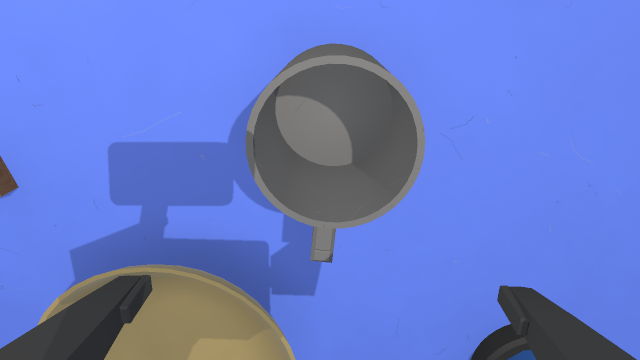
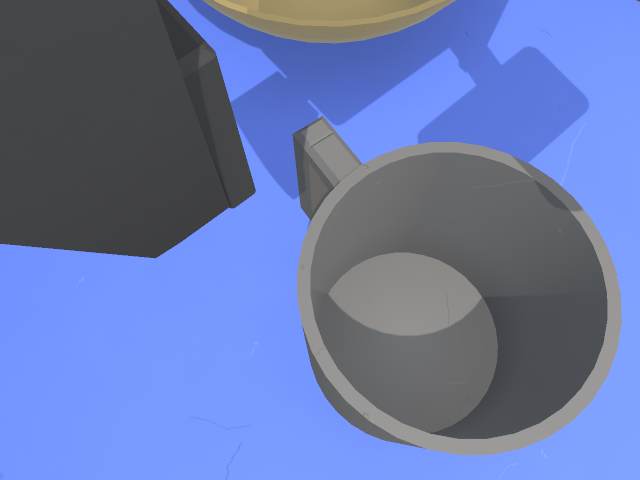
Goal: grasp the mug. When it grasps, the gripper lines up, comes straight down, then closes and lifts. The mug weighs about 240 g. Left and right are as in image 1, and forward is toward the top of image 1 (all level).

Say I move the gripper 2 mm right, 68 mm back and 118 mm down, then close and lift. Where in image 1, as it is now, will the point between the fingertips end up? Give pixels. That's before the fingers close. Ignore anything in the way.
(329, 270)

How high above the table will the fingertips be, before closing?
70 mm

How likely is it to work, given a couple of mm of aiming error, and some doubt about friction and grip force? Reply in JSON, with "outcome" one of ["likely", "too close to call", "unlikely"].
{"outcome": "unlikely"}
